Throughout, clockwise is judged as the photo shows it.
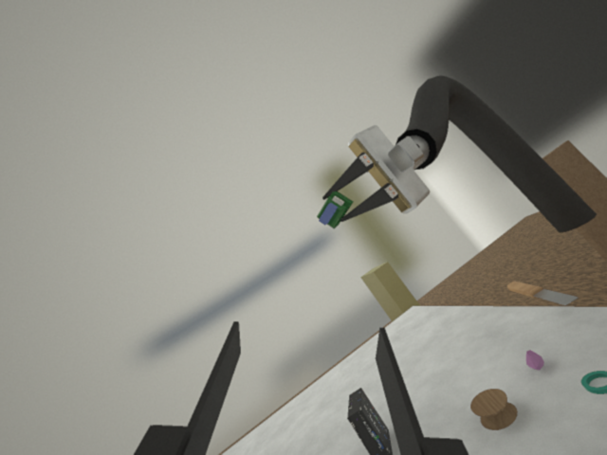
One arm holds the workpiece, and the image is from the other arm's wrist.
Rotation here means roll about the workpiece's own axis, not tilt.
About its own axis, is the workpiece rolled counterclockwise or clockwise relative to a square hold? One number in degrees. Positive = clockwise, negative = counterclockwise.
-19
